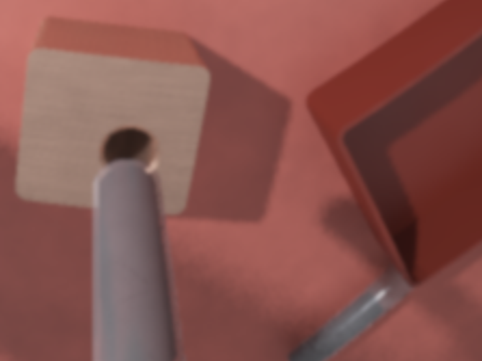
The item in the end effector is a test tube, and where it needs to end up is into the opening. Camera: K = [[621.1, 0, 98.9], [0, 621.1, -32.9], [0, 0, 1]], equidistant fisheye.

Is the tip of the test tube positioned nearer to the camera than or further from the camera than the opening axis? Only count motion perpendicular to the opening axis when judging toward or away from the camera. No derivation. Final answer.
nearer
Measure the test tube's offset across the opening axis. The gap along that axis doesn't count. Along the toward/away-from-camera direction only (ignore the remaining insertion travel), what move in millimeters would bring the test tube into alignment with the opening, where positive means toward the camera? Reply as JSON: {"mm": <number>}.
{"mm": -20.5}
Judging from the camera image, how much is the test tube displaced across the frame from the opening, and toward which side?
2.0 mm toward the left
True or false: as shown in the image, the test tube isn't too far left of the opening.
False
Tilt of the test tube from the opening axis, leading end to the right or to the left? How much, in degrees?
right, 1°
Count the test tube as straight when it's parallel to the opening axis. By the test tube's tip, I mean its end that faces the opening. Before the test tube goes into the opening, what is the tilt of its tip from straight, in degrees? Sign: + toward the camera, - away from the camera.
+11°
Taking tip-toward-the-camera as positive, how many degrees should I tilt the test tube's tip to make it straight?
-11 degrees
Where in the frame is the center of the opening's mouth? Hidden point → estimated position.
(129, 153)
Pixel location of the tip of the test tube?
(127, 183)
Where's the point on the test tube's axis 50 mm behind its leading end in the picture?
(135, 311)
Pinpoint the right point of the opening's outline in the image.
(156, 150)
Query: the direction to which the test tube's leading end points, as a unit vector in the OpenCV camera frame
[-0.01, -0.34, 0.94]
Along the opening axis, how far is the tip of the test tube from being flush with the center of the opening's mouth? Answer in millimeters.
62.6 mm
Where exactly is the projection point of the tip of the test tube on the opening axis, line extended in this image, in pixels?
(139, 237)
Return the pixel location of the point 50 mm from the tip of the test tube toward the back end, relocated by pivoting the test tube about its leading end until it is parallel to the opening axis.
(136, 283)
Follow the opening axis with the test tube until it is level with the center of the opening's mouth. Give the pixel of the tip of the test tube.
(120, 108)
